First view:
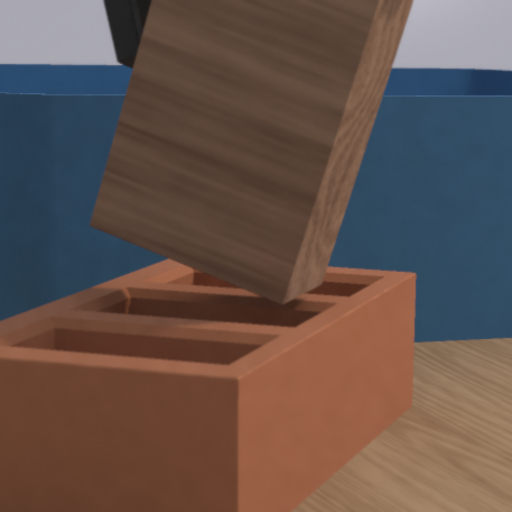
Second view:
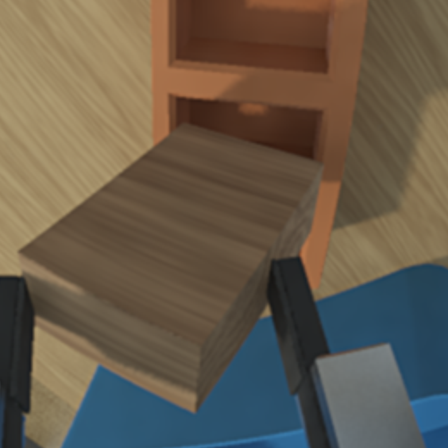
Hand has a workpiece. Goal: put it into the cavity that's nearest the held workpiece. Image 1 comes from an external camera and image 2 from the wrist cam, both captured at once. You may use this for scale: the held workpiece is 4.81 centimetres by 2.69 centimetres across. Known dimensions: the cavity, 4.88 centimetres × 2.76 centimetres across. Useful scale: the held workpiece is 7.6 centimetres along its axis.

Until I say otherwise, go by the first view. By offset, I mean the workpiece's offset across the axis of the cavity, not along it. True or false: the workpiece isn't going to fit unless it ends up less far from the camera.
True
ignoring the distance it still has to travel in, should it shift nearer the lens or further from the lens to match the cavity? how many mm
nearer the lens, 7.3 mm
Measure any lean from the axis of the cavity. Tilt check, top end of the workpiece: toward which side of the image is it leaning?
Right
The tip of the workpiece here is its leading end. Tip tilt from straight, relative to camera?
7.1° away from the camera.
